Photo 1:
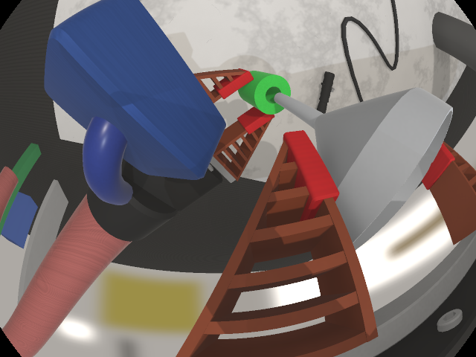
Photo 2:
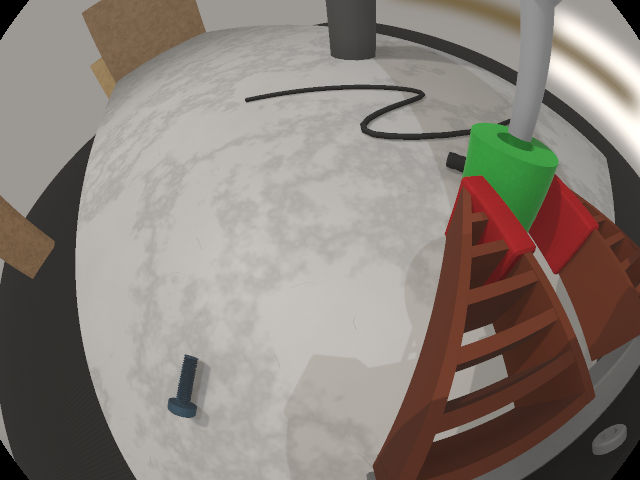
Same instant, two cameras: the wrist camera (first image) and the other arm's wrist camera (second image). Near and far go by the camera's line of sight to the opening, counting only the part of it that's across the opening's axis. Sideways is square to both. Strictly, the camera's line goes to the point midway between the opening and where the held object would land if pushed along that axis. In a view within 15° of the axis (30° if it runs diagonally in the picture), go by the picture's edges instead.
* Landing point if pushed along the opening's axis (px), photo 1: (278, 97)
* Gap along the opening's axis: 1 mm
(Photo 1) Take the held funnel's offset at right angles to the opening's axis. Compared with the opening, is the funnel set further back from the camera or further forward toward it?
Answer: Further back
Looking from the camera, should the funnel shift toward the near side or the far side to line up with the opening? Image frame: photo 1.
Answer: Near side
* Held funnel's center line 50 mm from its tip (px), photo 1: (347, 141)
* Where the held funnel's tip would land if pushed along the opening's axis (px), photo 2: (518, 138)
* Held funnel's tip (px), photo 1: (279, 97)
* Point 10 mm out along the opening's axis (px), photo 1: (283, 99)
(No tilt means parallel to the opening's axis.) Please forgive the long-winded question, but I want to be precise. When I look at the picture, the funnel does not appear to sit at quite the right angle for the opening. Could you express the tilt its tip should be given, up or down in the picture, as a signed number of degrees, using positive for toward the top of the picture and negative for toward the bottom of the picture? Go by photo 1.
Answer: -2°
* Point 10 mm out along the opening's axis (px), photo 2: (523, 101)
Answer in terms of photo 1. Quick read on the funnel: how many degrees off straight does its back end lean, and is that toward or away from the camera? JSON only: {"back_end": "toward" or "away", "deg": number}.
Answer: {"back_end": "away", "deg": 2}
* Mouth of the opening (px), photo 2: (516, 141)
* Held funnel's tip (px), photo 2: (519, 135)
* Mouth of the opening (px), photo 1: (273, 95)
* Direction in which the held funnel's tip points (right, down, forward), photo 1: [-0.34, -0.63, 0.70]
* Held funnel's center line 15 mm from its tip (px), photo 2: (531, 78)
